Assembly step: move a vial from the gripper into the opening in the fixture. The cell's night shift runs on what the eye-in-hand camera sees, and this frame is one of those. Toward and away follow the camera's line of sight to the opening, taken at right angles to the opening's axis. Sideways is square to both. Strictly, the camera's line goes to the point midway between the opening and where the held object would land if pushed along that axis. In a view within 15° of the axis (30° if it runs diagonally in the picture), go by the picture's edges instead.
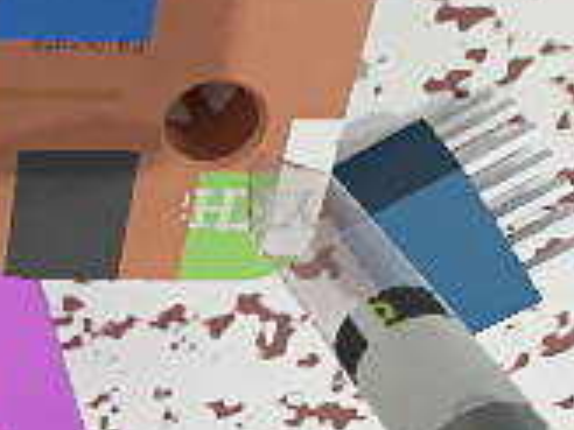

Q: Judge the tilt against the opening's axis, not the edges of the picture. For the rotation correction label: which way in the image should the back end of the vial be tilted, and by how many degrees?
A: Left, 6°
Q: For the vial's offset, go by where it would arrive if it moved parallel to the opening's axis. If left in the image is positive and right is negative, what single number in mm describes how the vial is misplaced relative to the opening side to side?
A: -3.2 mm
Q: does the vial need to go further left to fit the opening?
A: yes
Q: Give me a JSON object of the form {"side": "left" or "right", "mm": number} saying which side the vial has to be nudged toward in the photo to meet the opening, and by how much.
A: {"side": "left", "mm": 3.2}
